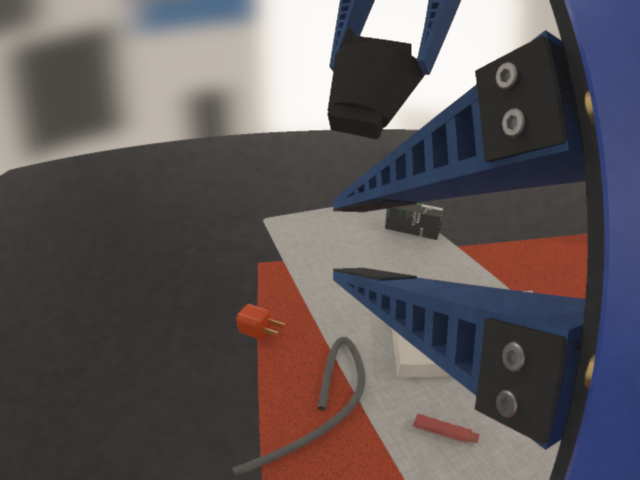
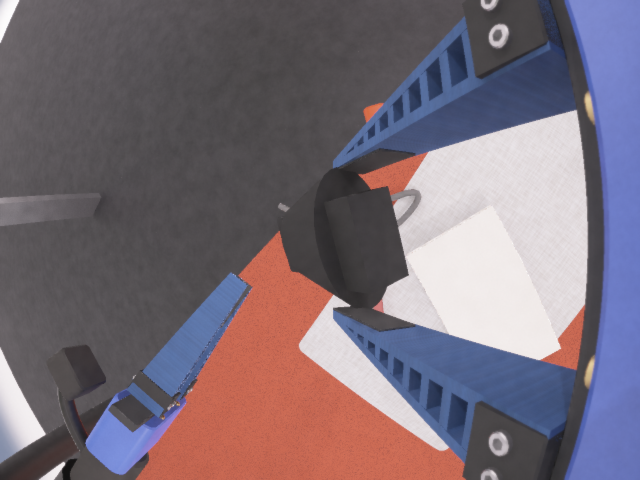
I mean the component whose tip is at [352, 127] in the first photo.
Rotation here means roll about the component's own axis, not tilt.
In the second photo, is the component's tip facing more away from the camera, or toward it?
Away
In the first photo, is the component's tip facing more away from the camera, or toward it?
Toward
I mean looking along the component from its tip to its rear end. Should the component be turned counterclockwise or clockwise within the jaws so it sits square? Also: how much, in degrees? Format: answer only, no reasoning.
16.8° counterclockwise
